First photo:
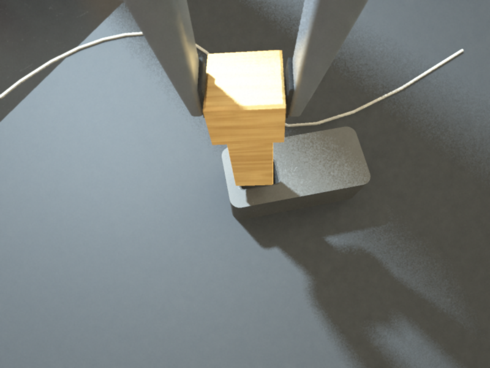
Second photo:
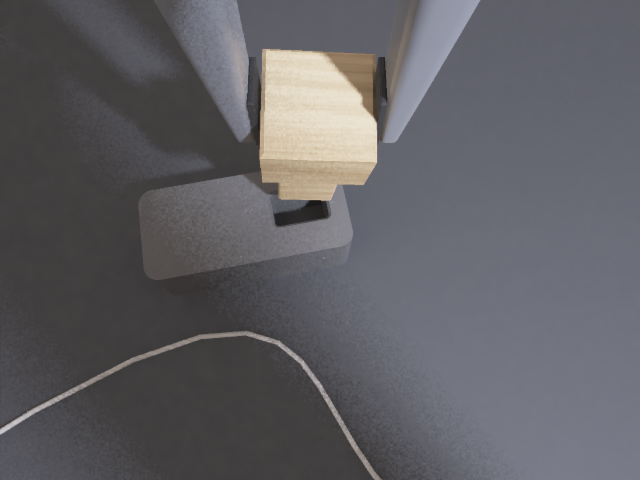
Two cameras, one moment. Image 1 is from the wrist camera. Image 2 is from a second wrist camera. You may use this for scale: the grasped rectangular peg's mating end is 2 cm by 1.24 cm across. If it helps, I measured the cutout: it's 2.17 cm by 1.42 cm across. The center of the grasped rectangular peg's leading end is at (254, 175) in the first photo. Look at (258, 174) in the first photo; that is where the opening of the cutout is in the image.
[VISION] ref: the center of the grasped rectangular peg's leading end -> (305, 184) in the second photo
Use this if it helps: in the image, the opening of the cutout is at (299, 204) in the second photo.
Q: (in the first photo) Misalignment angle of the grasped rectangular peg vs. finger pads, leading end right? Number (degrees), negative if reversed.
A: 4

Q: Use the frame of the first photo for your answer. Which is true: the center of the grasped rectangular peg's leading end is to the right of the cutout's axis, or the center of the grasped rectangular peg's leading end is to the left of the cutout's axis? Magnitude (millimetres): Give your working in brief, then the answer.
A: Leading end at (254, 175), cutout at (258, 174)
Gap along the axis ≈ 10.0 mm
Pushed straight in, it lands at (253, 181)
Its miss has a component of 3.8 px left
Scale that way ≈ 1.76 px/mm
Offset = 3.8 / 1.76 = 2.2 mm
Final answer: 2.2 mm left

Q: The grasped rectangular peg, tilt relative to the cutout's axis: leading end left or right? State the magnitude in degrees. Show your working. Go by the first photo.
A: Leading end at (254, 175)
50 mm back along its center line: (247, 113)
If it were straight, that would be at (256, 129)
The difference has a component of 10.4 px left
At about 2.49 px/mm, that's 10.4 / 2.49 = 4.2 mm
Its top leans asin(4.2 / 50) = 5° that way, so its leading end points right
Final answer: 5° right

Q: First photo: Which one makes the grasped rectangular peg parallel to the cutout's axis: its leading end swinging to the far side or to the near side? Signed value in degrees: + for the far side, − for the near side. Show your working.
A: Leading end at (254, 175)
50 mm back along its center line: (247, 113)
If it were straight, that would be at (256, 129)
The difference has a component of 16.2 px to the far side
At about 2.2 px/mm, that's 16.2 / 2.2 = 7.4 mm
Its top leans asin(7.4 / 50) = 9° that way, so its leading end points to the near side
Final answer: 9

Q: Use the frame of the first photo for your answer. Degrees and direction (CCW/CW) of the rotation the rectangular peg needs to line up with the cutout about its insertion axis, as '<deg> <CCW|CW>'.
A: 11 CCW

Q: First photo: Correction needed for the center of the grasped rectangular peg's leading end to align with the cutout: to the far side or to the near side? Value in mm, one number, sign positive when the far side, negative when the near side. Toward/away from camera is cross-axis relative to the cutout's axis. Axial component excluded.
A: 4.6

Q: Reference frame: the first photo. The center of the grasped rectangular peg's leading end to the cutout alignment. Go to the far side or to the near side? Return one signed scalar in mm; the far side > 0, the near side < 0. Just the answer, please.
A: 4.6

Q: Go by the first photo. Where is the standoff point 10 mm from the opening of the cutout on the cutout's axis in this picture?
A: (258, 167)

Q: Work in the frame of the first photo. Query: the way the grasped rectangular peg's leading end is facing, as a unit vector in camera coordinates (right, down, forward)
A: [0.07, 0.47, 0.88]

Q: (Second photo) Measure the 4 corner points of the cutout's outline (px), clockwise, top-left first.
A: (269, 193), (322, 184), (329, 216), (275, 226)

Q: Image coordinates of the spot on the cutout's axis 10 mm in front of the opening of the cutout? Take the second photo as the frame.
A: (298, 194)

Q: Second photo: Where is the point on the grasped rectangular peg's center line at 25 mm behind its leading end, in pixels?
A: (309, 162)

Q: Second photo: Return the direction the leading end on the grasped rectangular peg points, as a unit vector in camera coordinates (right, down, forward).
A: [-0.08, 0.16, 0.98]

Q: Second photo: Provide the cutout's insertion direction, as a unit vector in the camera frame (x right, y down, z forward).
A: [-0.01, 0.31, 0.95]

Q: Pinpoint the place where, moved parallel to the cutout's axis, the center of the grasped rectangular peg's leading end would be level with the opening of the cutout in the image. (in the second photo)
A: (305, 194)

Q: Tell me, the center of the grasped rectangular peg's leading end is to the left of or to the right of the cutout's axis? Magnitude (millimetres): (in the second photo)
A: 2.9 mm right

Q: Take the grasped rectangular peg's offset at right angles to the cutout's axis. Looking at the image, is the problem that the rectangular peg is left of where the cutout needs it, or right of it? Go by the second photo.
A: It's right of it.
